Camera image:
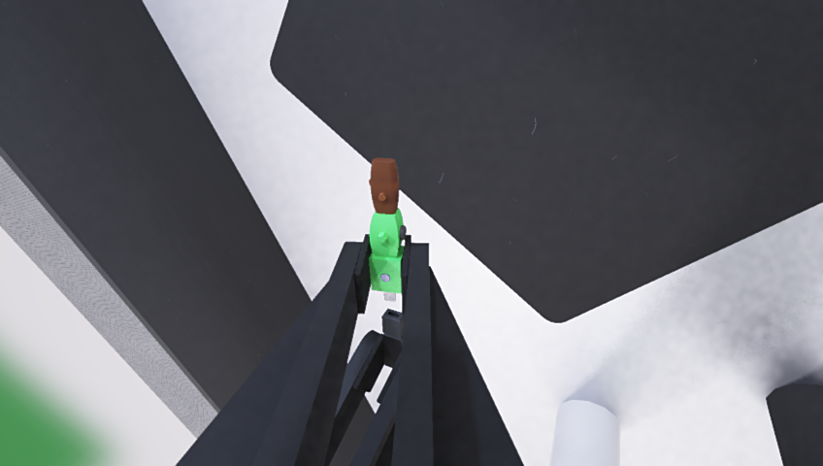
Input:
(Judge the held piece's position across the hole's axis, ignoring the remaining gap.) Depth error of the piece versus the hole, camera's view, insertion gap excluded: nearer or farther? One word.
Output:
nearer
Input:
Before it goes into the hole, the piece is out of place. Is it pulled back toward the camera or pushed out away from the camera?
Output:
Pulled back
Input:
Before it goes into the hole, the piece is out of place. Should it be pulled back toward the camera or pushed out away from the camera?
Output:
Pushed out
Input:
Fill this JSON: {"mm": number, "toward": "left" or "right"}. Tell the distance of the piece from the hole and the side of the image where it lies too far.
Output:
{"mm": 0.9, "toward": "left"}
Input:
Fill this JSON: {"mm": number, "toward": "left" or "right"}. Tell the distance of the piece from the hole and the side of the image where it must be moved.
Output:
{"mm": 0.9, "toward": "right"}
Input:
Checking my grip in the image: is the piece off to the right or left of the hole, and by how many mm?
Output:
Left, 0.9 mm
